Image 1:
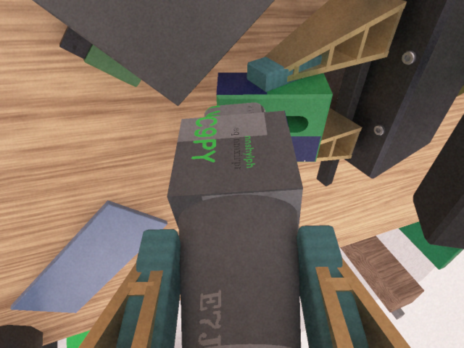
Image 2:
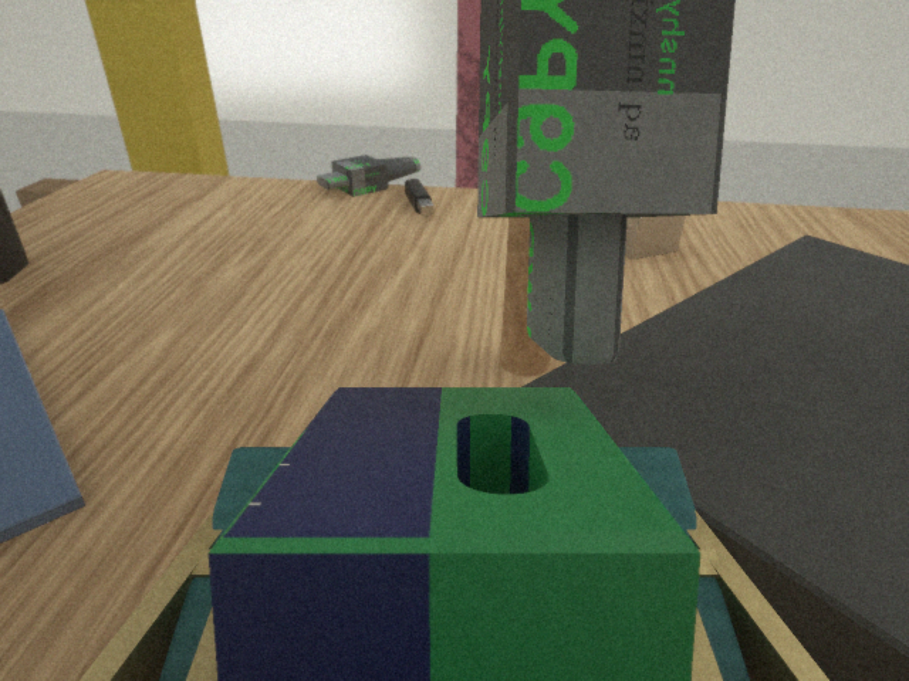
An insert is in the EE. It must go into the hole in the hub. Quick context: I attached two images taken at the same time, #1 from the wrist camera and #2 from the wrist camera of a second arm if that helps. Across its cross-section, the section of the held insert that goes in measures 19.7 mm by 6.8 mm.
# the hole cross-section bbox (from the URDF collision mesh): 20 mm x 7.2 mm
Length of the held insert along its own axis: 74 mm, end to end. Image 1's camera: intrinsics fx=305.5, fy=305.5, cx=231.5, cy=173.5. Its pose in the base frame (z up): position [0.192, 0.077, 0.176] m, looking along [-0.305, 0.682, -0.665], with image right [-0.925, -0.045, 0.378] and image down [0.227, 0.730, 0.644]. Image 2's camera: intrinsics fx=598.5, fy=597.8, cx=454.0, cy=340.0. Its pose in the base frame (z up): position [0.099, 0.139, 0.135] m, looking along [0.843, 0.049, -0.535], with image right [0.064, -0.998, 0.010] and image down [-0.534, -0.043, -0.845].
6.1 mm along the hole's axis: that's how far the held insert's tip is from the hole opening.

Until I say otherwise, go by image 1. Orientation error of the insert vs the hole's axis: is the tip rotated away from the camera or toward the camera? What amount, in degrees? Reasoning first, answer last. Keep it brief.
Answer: If it were straight, the insert would be seen about 34° from end-on
It's seen about 33° from end-on
Its rear end leans 34 - 33 = 1° toward the camera, so its tip points away from the camera
Answer: Away, 1°

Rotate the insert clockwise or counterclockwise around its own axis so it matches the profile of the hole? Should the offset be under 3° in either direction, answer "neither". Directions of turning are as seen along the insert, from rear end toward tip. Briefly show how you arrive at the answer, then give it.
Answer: Across its tip, its midline runs from [206, 115] to [263, 110]
Matched to the hole, that would run from [206, 113] to [263, 112]
So it's rolled about 5° counterclockwise
Answer: Clockwise

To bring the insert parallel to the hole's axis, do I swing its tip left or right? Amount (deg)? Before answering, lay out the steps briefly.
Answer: Tip at [234, 112]
50 mm back along its center line: [238, 248]
If it were straight, that would be at [234, 249]
The difference has a component of 3.9 px right
At about 4.82 px/mm, that's 3.9 / 4.82 = 0.8 mm
Its rear end leans asin(0.8 / 50) = 1° that way, so its tip points left
Answer: Right, 1°

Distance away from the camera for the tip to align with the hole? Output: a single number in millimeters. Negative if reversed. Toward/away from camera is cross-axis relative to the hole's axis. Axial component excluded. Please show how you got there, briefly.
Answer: Image 1: tip at [234, 112], hole at [280, 124]
Image 2: tip at [567, 346], hole at [497, 446]
Let g be the gap along the axis, d the offset away from image 1's camera, and s the offset to the right in image 1
s ≈ -14.9 mm
In image 1 it looks -6.5 mm out along the axis: 0.6 g + 0.8 d + 0.09 s = -6.5
In image 2 it looks 11.5 mm out along the axis: 0.94 g - 0.07 d - 0.33 s = 11.5
Solving: g = 6.2 mm, d = -11.1 mm
Answer: +11.1

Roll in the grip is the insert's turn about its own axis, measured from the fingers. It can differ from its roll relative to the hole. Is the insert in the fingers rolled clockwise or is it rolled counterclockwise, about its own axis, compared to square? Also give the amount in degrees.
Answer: Counterclockwise, 3°

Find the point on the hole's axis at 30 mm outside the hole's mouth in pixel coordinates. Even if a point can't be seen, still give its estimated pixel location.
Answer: [291, 186]

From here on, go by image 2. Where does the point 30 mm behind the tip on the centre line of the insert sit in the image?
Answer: [580, 64]

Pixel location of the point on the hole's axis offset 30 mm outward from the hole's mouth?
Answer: [501, 89]

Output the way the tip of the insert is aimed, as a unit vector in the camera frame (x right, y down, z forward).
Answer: [-0.01, 0.98, 0.19]

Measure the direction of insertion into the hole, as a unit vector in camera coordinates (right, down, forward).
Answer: [0.00, 0.99, 0.17]

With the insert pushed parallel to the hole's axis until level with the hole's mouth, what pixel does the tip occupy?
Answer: [566, 398]

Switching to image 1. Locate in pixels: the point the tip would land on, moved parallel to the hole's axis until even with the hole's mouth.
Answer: [234, 102]
